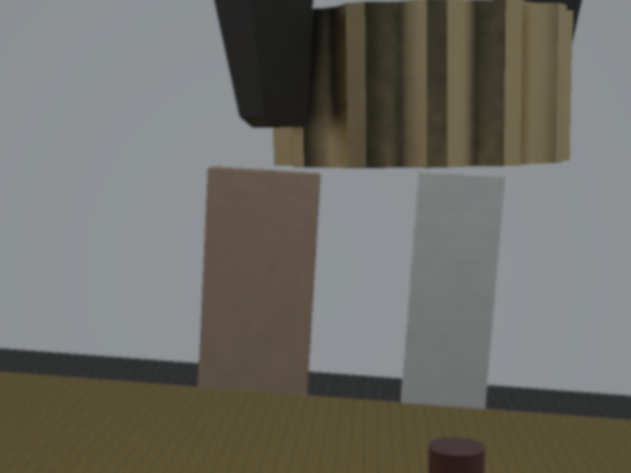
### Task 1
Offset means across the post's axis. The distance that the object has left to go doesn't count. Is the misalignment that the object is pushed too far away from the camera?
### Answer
Yes
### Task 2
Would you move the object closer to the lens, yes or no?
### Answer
Yes
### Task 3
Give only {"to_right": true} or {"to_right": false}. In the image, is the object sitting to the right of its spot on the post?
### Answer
{"to_right": false}
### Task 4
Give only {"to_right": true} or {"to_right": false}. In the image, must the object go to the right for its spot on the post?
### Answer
{"to_right": true}
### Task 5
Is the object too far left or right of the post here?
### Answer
left
